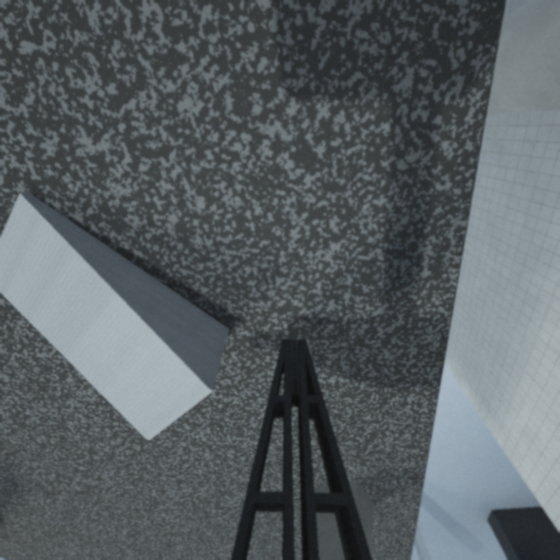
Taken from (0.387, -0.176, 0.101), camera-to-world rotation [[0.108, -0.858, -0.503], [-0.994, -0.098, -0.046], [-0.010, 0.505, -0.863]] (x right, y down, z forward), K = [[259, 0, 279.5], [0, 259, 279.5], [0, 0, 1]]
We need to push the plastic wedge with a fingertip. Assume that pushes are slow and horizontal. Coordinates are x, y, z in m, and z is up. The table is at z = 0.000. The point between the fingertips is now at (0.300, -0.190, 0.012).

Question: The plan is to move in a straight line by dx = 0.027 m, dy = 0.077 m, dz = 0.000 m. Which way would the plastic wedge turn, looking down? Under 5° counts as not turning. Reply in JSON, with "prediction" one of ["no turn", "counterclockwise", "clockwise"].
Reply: {"prediction": "counterclockwise"}

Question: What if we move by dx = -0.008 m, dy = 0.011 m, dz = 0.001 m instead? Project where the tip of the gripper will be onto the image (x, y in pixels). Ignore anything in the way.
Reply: (269, 358)

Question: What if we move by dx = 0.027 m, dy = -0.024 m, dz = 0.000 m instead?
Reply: (359, 305)

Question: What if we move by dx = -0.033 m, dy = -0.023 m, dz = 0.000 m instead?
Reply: (328, 395)
